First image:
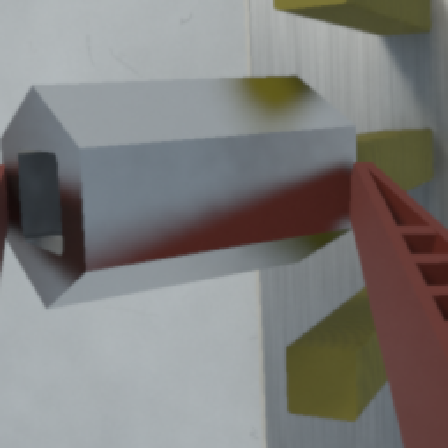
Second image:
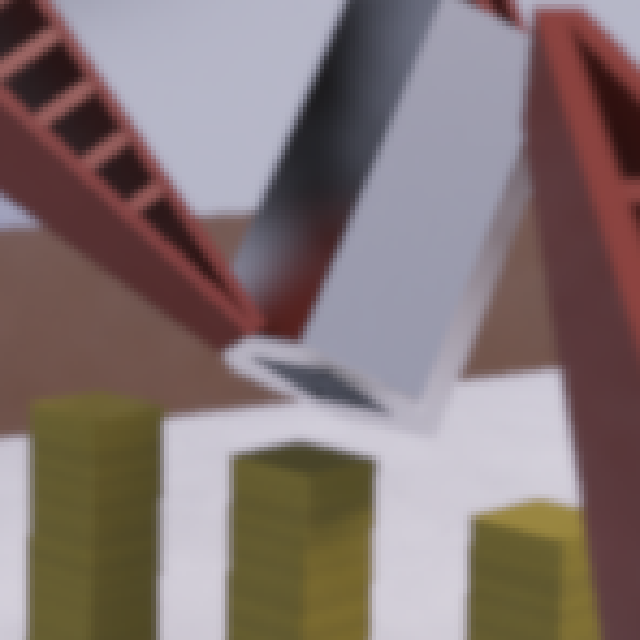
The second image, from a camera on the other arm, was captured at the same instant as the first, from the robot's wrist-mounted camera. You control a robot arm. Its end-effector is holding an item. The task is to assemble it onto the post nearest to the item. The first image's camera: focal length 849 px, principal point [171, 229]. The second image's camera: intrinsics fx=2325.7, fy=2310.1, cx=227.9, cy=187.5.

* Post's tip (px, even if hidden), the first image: [314, 181]
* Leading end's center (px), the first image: [299, 170]
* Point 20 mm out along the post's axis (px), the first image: [273, 193]
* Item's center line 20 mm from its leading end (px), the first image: [195, 182]
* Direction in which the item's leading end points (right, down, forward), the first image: [0.85, -0.12, 0.52]
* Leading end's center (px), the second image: [321, 385]
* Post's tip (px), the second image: [303, 456]
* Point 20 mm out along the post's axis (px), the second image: [309, 286]
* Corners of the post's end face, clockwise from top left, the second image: [226, 454], [300, 439], [381, 458], [307, 475]
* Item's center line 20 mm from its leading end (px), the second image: [384, 230]
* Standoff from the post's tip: 8.9 mm
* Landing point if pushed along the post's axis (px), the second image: [318, 461]
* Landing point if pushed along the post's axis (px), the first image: [316, 166]
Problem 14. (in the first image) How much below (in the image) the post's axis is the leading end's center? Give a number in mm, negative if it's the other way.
-2.5
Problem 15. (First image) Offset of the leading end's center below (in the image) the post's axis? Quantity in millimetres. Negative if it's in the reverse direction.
-2.5
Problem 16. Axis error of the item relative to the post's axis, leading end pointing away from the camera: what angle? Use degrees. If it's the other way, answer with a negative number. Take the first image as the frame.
-30
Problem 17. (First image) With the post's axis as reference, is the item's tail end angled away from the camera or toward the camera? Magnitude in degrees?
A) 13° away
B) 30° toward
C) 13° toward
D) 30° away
D
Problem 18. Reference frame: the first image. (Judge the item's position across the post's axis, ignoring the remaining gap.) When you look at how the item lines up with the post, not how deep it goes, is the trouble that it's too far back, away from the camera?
No
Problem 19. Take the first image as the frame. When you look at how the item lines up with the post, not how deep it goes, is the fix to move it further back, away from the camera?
Yes
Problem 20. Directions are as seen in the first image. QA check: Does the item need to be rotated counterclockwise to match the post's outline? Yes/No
Yes
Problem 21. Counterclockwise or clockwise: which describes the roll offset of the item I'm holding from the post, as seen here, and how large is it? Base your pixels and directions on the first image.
Clockwise, 3°.
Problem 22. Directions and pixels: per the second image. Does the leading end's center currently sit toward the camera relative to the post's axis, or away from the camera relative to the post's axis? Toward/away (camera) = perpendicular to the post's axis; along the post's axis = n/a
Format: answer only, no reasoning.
Toward
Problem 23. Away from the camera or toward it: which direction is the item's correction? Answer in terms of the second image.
Away from the camera.
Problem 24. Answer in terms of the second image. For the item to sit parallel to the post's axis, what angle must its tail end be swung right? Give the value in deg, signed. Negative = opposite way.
-19
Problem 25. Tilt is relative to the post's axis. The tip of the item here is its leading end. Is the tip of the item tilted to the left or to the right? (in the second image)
The tip is tilted to the left.
